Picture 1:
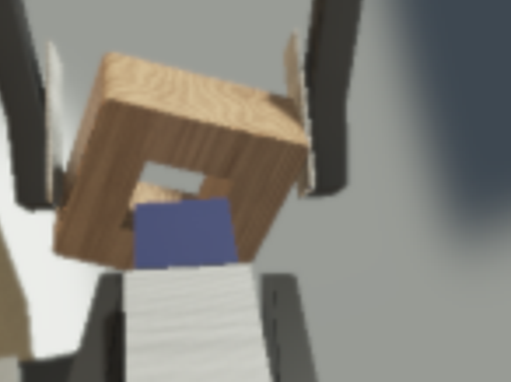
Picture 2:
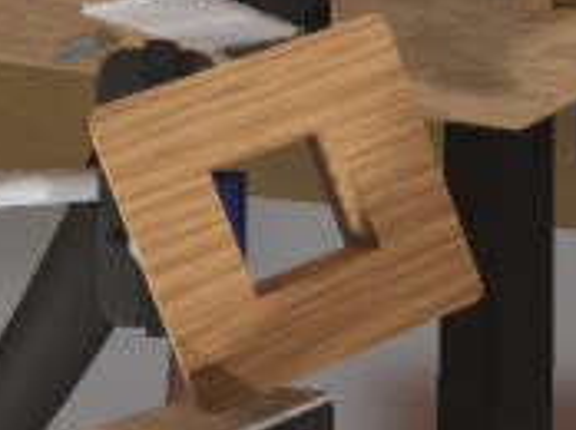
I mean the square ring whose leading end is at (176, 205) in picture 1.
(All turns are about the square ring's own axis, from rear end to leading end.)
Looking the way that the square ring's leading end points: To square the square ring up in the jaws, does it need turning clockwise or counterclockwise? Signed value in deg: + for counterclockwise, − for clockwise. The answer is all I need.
-20.5

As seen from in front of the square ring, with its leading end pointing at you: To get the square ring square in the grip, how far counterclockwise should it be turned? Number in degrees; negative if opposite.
20.5

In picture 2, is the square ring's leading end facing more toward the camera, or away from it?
away

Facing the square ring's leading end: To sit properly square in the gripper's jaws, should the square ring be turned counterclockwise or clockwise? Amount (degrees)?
20.5° counterclockwise

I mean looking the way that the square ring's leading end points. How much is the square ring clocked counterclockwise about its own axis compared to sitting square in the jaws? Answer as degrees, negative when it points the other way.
20.5
